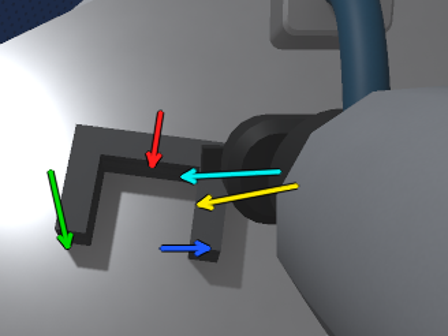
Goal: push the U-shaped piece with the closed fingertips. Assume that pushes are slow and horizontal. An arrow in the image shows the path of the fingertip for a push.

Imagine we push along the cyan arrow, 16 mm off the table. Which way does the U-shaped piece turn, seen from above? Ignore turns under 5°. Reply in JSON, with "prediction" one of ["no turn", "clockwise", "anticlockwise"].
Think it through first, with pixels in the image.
The push goes from [278, 171] to [183, 176].
In the image, it goes mostly left.
The center of mass is at [148, 182].
The push's line passes through the center of mass.
Pushing left, through the center of mass, slides it with almost no turn.
Answer: {"prediction": "no turn"}
